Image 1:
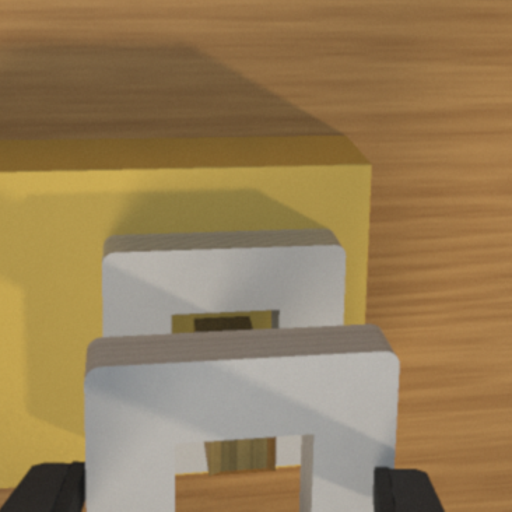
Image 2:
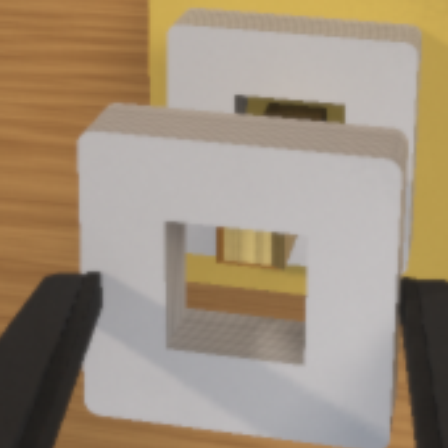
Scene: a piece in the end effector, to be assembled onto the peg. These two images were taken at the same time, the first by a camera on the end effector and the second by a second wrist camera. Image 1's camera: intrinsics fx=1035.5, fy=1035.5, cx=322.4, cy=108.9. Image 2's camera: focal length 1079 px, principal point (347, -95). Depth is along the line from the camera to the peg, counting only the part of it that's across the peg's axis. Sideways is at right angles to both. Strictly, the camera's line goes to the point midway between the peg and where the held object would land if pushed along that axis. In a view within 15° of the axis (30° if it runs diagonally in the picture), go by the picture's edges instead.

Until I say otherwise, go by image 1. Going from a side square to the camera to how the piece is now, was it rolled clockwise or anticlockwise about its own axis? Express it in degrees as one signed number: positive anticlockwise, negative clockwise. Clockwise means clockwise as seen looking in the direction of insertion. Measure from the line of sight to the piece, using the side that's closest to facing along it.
-10.8
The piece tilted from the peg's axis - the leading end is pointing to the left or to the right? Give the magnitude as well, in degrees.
0.0 degrees
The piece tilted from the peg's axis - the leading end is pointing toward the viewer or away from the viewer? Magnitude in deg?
0.0 degrees
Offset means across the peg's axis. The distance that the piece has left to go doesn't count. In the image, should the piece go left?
No
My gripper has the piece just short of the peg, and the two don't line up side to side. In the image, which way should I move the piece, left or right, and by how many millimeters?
Right, 1.4 mm
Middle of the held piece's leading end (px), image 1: (236, 464)
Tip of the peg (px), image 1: (244, 448)
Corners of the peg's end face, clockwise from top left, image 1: (221, 429), (267, 426), (266, 467), (220, 471)
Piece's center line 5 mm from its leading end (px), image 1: (240, 484)
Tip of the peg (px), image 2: (247, 241)
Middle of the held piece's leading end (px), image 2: (251, 255)
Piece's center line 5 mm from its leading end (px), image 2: (242, 276)
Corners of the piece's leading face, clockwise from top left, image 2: (103, 100), (409, 128), (396, 405), (109, 369)
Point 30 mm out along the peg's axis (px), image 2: (181, 385)
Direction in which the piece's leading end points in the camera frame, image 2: [0.14, -0.22, 0.97]
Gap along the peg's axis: 3.6 mm
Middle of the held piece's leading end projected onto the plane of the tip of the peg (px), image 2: (258, 241)
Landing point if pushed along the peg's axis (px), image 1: (234, 450)
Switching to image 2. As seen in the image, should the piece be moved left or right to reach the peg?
Left
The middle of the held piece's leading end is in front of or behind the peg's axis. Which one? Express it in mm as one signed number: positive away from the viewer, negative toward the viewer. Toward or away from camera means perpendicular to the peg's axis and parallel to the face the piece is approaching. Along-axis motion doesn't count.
-0.7
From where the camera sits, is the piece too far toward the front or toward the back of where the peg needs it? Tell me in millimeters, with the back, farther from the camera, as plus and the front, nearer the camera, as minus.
-0.7 mm
